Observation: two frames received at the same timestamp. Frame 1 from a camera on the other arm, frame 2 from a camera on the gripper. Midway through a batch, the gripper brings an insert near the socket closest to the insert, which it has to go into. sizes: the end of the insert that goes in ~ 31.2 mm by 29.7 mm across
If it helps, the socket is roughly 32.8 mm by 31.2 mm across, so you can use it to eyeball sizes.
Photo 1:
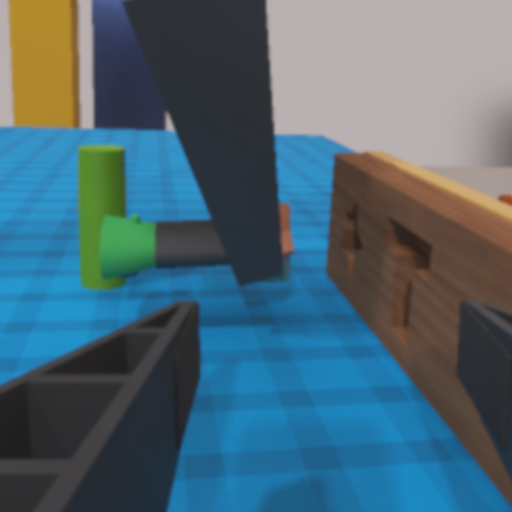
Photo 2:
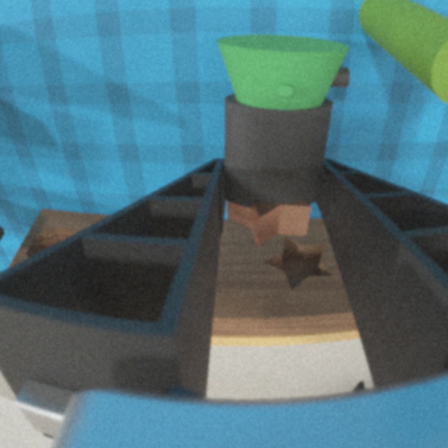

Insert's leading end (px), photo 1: (287, 239)
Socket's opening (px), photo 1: (350, 235)
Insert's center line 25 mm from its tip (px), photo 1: (223, 241)
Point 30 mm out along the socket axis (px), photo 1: (281, 236)
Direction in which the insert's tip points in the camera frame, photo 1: [0.99, -0.04, 0.14]
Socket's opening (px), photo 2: (300, 260)
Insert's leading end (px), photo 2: (268, 219)
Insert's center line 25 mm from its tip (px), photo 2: (274, 166)
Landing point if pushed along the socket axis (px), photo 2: (265, 267)
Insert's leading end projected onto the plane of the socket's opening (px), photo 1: (362, 238)

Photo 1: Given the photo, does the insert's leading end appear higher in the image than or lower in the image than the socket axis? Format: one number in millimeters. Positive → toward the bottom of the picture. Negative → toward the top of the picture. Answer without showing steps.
+1.2

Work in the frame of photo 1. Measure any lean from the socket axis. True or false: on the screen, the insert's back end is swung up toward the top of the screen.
False

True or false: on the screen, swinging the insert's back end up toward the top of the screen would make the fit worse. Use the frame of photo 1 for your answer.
False

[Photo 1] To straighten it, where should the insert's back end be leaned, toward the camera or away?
It should be leaned toward the camera.

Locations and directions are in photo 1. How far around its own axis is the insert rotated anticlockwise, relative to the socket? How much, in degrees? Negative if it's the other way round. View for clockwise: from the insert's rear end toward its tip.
0.0

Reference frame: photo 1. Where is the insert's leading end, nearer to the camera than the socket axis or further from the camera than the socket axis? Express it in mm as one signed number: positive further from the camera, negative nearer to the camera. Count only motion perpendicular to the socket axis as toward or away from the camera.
-16.0

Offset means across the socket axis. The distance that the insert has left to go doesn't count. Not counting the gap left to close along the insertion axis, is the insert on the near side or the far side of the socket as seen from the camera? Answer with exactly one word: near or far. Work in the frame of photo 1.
near
